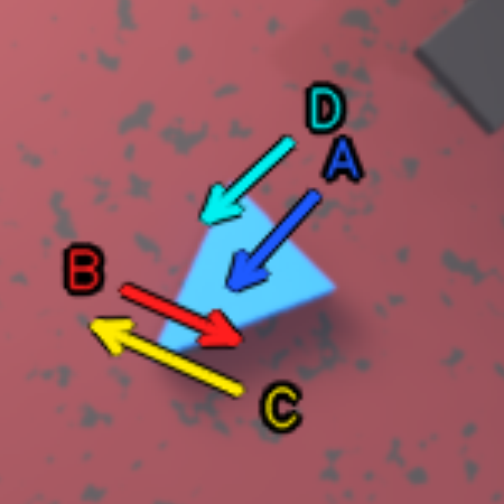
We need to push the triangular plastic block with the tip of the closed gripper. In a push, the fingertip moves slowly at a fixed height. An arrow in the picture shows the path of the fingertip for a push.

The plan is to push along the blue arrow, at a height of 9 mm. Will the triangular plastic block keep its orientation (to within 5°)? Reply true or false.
true
